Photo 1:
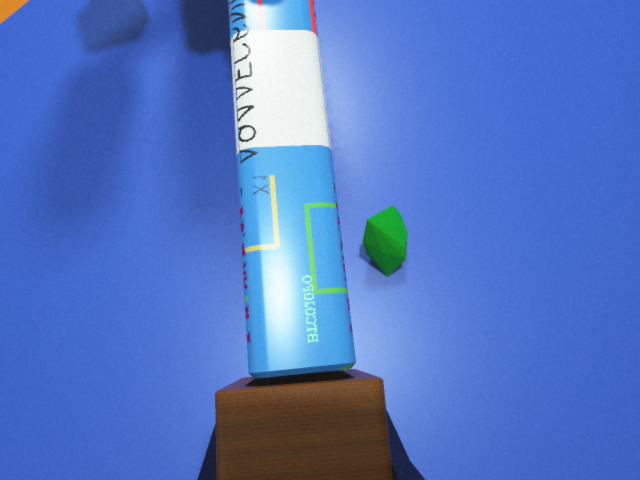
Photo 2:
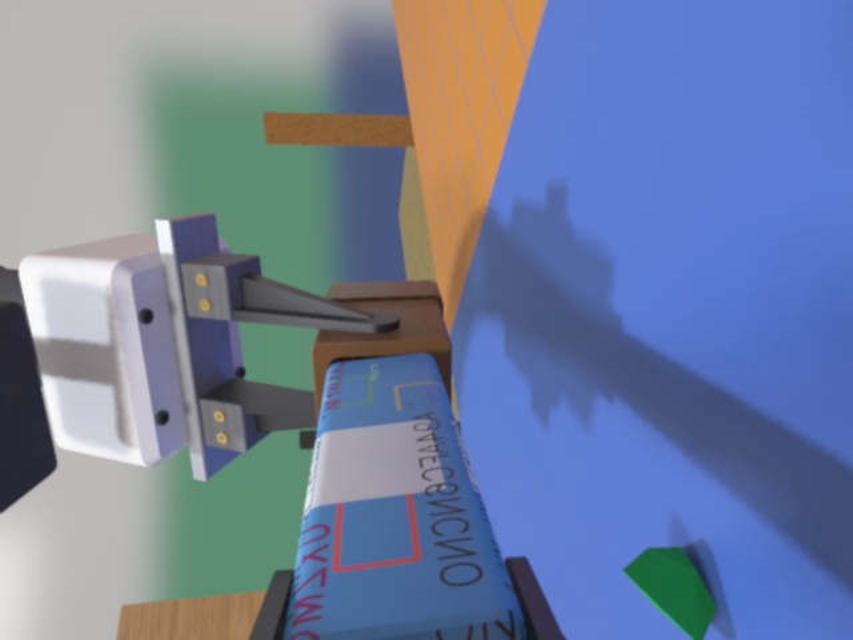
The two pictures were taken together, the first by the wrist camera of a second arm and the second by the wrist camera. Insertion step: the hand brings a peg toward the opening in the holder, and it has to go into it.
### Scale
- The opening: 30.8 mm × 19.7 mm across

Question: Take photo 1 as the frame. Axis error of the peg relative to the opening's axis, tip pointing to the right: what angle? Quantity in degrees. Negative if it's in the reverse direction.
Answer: 1.4

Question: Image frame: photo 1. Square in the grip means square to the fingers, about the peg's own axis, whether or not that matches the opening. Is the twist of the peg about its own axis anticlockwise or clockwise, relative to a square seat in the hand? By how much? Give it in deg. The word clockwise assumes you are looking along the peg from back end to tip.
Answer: anticlockwise, 3.8°

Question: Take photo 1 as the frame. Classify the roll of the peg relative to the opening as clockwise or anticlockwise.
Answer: anticlockwise

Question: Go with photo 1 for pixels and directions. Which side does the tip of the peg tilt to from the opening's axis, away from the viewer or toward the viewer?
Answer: toward

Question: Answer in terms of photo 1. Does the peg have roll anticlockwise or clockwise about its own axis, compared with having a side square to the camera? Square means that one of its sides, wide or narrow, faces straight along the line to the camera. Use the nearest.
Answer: anticlockwise
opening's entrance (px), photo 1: (299, 377)
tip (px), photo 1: (299, 373)
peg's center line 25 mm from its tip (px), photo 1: (289, 254)
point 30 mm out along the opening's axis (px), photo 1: (290, 234)
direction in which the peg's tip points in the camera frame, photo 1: [0.10, 0.96, -0.27]
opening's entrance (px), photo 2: (383, 387)
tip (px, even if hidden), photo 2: (383, 389)
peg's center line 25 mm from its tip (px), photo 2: (387, 428)
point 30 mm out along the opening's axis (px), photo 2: (383, 438)
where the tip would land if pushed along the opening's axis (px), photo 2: (383, 387)
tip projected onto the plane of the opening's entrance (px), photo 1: (299, 377)
